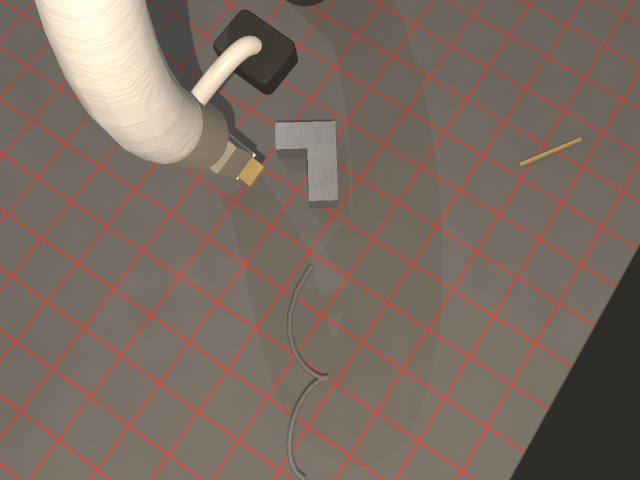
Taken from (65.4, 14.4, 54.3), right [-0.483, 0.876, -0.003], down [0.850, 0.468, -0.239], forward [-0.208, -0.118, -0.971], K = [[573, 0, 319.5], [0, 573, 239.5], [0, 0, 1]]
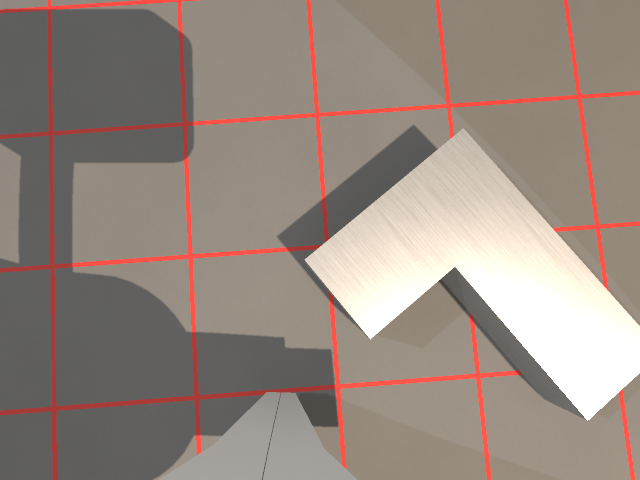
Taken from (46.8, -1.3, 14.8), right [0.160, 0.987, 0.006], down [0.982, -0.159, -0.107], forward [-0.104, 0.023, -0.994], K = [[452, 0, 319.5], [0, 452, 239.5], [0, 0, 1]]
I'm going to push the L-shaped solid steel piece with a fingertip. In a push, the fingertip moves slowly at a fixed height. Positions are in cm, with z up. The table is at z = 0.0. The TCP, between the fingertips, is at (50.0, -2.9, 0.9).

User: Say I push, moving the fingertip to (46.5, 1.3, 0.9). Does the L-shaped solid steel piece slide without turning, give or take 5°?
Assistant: No

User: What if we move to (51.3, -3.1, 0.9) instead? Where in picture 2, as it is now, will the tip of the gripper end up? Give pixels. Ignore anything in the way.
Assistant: (281, 448)
